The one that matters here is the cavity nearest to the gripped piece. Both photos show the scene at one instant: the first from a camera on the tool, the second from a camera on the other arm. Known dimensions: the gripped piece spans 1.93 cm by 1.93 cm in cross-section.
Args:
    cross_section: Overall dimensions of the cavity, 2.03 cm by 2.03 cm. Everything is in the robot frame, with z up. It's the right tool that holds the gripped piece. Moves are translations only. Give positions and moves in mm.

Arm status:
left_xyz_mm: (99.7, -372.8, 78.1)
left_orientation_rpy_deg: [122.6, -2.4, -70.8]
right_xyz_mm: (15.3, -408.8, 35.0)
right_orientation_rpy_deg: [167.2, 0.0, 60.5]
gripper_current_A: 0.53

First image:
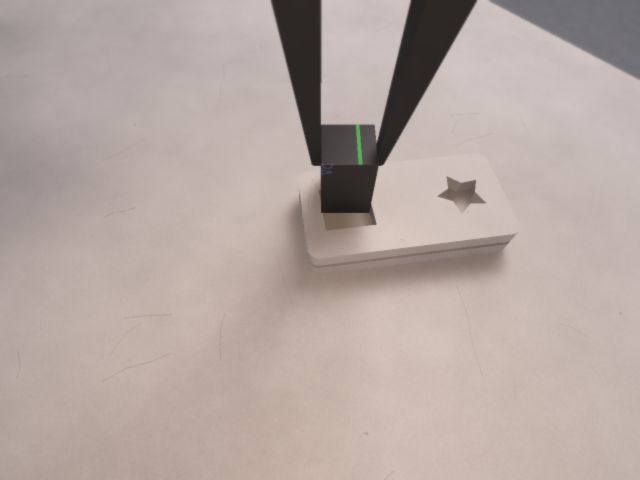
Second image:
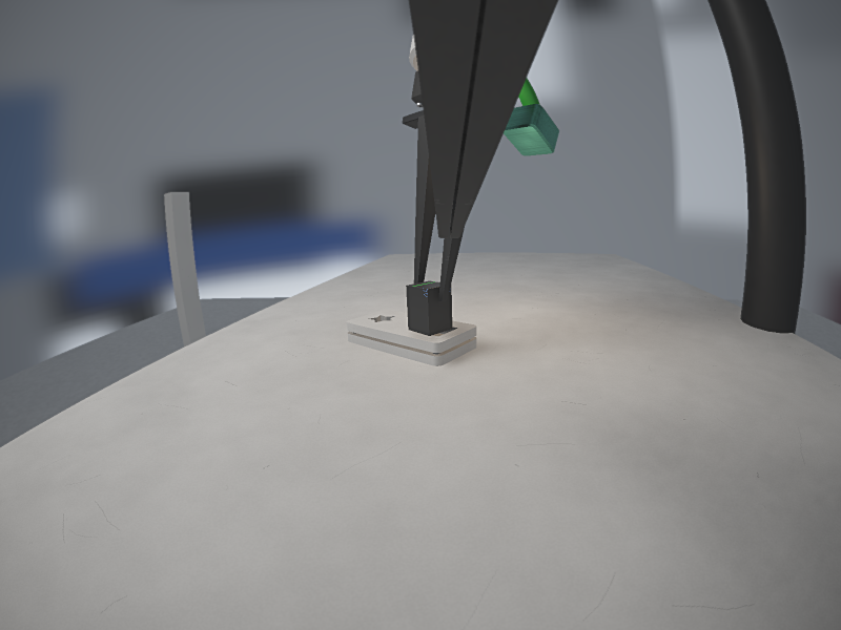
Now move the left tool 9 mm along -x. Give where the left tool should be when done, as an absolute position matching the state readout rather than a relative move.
(90.7, -372.8, 78.1)

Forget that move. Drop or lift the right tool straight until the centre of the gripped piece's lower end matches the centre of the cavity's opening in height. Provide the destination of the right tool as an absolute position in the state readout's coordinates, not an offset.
(15.3, -408.8, 33.5)
